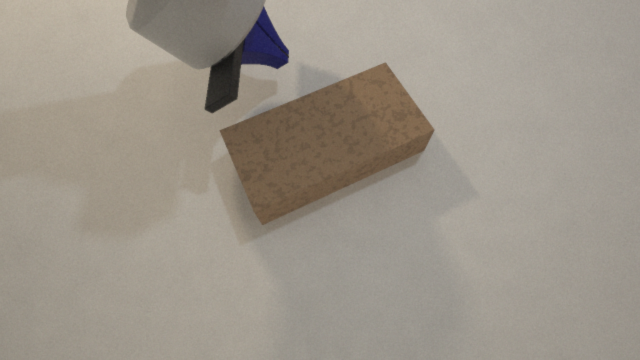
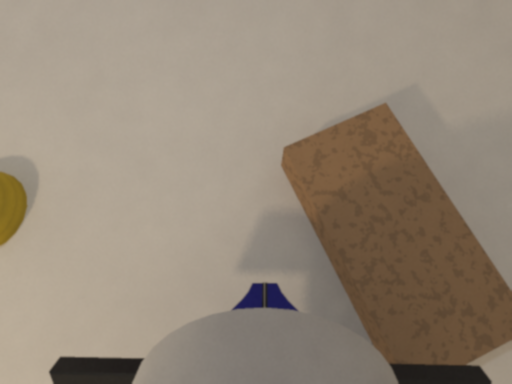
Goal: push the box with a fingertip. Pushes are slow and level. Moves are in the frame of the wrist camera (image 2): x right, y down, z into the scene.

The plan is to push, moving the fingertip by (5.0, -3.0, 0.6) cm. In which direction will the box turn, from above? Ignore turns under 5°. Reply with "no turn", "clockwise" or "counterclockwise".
clockwise
